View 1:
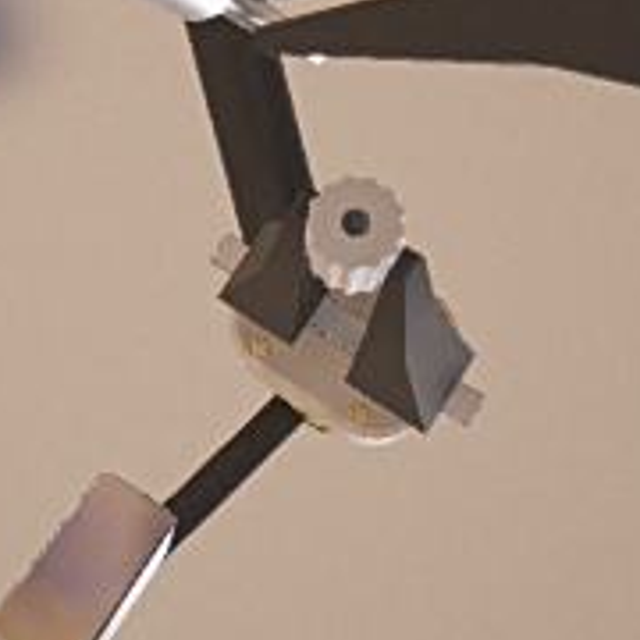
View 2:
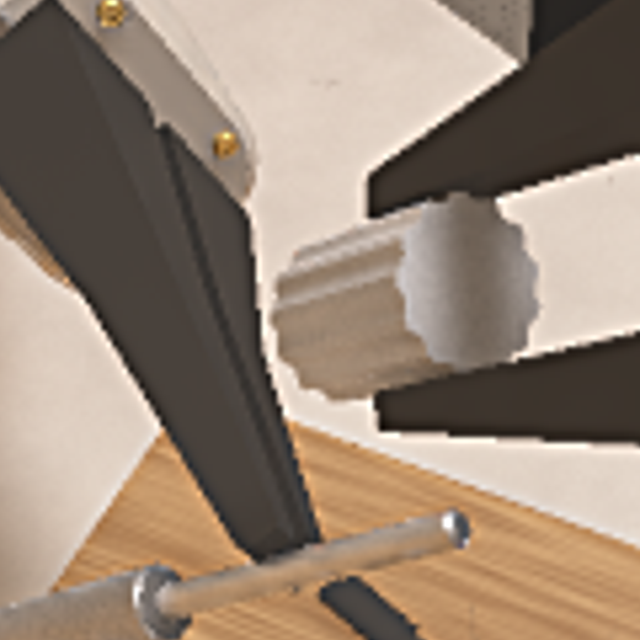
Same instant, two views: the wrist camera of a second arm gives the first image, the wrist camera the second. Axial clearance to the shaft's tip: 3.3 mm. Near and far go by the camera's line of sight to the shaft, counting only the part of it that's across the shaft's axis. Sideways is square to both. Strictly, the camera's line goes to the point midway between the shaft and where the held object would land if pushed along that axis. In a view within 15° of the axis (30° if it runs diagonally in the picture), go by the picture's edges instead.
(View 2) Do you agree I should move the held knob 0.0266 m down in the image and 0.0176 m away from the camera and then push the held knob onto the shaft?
No. Swing the held knob's back end 4.8° up in the image and 20.4° away from the camera, pivoting on its leading end. Then make that move, and slide it straight on.
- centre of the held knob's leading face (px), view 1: x=355, y=222
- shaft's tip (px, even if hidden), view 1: x=313, y=50
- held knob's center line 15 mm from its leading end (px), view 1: x=353, y=241
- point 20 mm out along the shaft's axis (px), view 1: x=345, y=70
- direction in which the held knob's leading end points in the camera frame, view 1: [-0.13, -0.25, -0.96]
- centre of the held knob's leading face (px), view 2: x=338, y=321
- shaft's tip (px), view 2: x=462, y=527
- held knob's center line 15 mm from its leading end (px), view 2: x=422, y=298
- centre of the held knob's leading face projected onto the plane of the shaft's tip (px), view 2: x=315, y=330
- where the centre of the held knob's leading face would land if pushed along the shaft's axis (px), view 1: x=350, y=221
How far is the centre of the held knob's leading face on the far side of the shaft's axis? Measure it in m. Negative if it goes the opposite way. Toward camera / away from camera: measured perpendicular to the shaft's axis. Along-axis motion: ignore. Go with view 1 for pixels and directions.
-0.0192
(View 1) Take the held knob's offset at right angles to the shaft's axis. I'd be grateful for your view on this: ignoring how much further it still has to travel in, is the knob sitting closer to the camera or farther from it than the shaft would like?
closer
